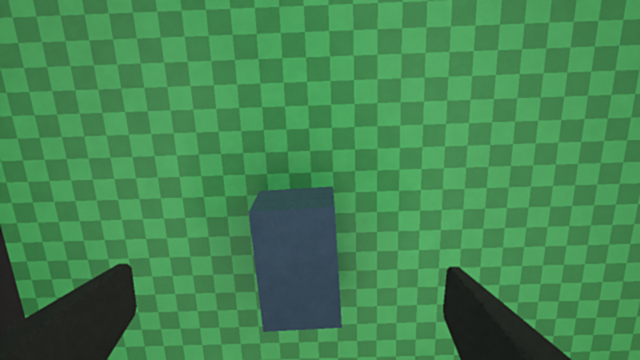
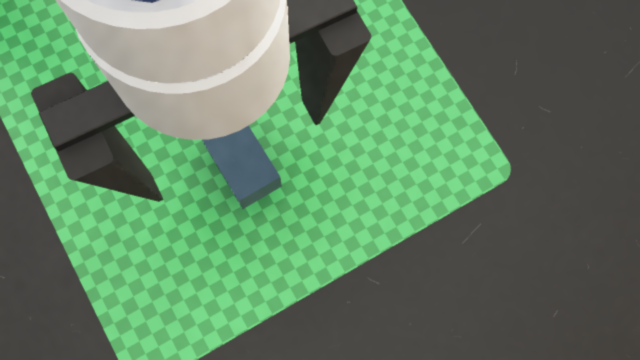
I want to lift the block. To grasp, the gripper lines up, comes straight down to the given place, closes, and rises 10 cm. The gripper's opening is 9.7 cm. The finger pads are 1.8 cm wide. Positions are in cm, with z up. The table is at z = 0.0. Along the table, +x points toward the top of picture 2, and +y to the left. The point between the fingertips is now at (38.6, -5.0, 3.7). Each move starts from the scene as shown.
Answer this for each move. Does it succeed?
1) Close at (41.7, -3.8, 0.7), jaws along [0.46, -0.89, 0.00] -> No
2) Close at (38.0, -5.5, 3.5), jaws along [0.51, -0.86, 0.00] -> No
